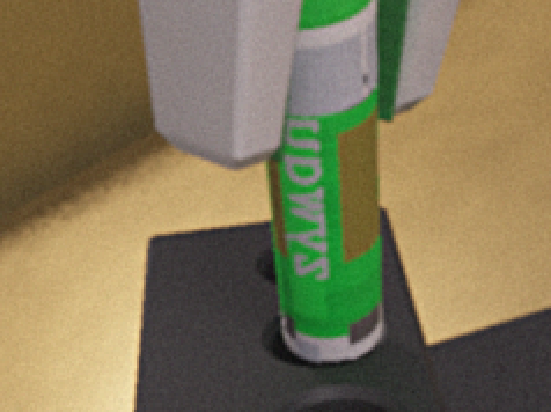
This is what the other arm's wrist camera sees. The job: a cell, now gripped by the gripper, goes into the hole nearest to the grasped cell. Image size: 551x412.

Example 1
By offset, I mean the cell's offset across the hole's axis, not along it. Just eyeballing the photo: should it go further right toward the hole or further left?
It should go further left.

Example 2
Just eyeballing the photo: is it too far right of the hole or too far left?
It's too far right.

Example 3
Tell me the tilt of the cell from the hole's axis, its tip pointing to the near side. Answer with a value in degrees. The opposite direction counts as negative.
-11.6

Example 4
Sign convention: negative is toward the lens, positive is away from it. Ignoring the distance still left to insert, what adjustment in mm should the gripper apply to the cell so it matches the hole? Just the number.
1.6

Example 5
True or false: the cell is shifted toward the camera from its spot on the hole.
True
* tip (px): (332, 331)
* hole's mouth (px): (323, 333)
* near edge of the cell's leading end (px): (335, 363)
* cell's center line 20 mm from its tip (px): (322, 174)
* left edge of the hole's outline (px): (270, 337)
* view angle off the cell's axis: 47.3 deg
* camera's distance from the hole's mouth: 12.4 cm
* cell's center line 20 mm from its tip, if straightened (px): (321, 153)
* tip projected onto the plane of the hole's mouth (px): (333, 339)
